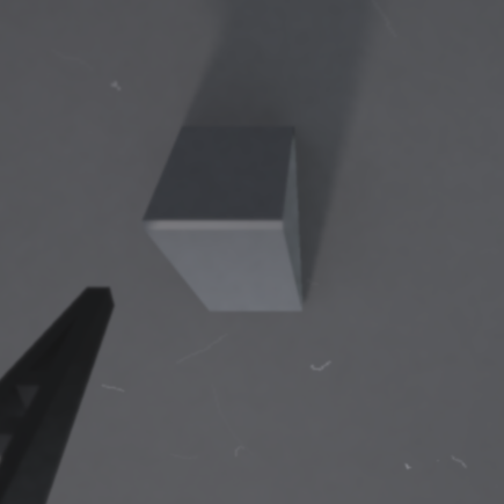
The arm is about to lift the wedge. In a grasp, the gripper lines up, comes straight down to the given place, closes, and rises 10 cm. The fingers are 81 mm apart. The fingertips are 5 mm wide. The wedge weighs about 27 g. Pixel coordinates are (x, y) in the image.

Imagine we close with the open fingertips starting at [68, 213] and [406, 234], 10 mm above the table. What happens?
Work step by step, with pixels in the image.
Way in: clear.
The fingers overlap it by 17 mm from their tips.
Width at the pads: 26 mm
Once gripped, the pads press on it head-on.
Weight: about 27 g
Center of mass: [238, 229], 1 mm horizontally from the middle of where it's gripped
The pads can hold that.
Answer: It's held firmly, and lifts cleanly.
